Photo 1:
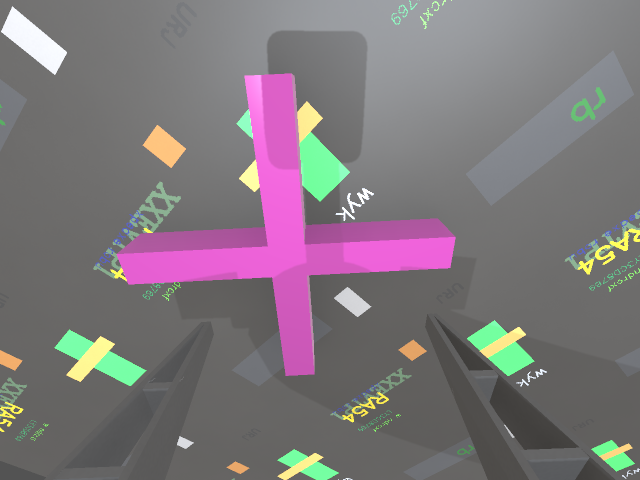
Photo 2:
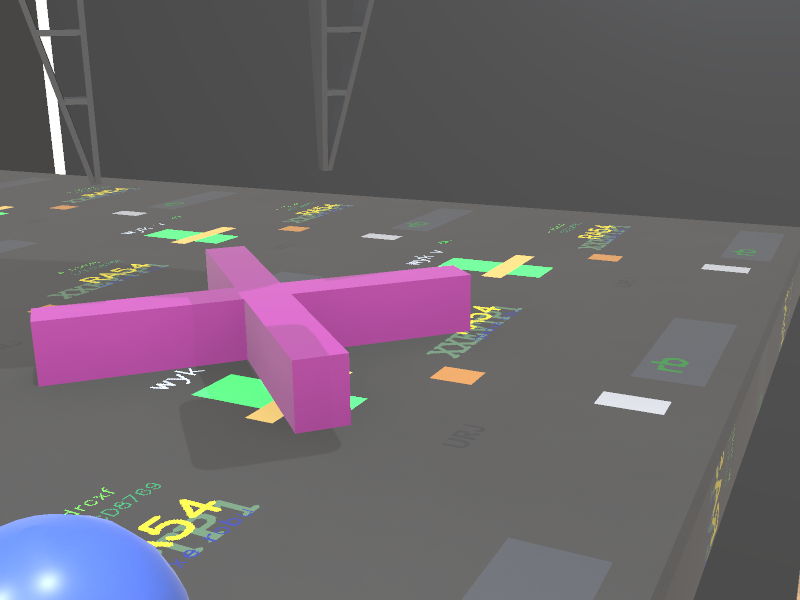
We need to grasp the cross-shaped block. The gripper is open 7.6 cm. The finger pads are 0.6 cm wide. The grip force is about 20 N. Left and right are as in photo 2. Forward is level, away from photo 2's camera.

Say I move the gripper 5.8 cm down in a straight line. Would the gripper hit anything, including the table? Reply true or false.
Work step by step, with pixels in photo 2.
Path of the gripper's tip: (215, 176) to (225, 334)
Height above the table: 6.5 cm to 0.7 cm
After 4.3 cm, a finger hits the cross-shaped block at (103, 308).
Answer: true
